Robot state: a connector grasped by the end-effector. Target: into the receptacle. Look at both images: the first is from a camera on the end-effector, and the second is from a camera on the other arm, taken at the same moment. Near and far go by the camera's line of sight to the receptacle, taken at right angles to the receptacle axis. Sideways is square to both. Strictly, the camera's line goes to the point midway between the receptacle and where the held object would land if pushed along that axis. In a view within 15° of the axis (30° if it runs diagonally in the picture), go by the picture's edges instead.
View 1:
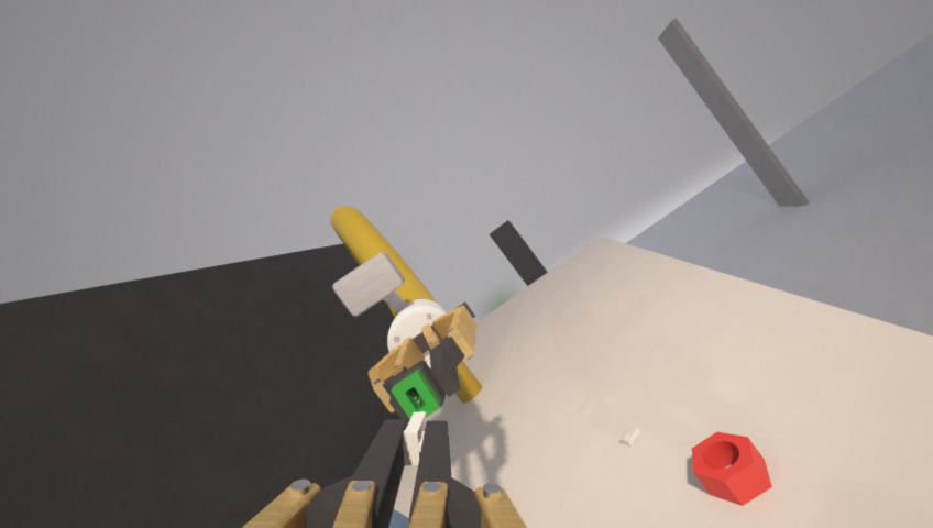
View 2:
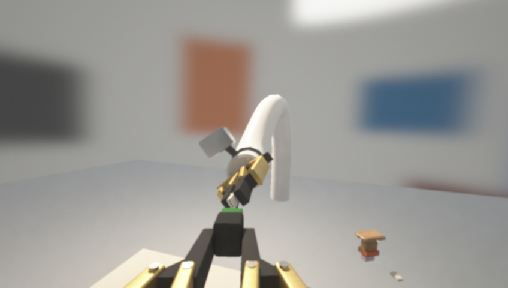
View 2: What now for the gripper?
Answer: Tilt the connector's rear end 8° left and 2° toward the camera, pivoting on its leading end. Turn it 31° counterclockwise, as seen from its rear end. Move the connector 5.4 mm right and 5.4 mm toward the camera. Then guide it straight in.
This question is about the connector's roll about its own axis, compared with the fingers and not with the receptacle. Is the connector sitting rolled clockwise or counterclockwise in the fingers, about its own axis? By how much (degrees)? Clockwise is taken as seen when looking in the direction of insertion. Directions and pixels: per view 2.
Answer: counterclockwise, 6°
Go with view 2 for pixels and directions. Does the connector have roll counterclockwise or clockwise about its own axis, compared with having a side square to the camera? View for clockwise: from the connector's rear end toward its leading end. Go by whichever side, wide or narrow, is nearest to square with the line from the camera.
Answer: counterclockwise
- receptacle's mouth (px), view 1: (415, 398)
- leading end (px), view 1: (420, 424)
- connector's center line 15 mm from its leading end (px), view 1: (412, 445)
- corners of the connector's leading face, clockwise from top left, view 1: (413, 412), (425, 411), (427, 437), (415, 437)
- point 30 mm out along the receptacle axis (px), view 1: (404, 420)
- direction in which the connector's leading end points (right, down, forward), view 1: [0.07, -0.07, 1.00]
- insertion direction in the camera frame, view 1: [0.01, 0.06, 1.00]
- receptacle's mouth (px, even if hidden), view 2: (232, 220)
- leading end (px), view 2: (231, 203)
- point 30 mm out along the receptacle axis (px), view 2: (237, 203)
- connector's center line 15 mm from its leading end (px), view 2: (235, 198)
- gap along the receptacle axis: 36.7 mm
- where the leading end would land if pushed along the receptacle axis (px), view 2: (224, 225)
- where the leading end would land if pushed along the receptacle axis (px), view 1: (430, 397)
